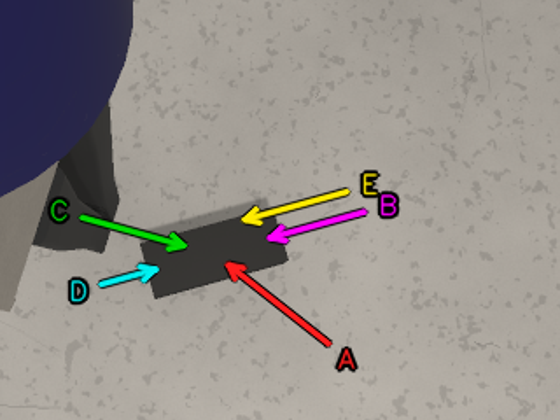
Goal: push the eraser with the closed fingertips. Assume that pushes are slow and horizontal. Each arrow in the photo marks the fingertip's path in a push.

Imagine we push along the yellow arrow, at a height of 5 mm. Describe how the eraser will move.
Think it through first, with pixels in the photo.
The push goes from [346, 191] to [244, 219].
In the photo, it goes mostly left.
The center of mass is at [213, 253].
The push's line passes above the center of mass.
Pushing left, above the center of mass, turns it counterclockwise.
Answer: It slides, and turns counterclockwise by about 15° (seen from above).
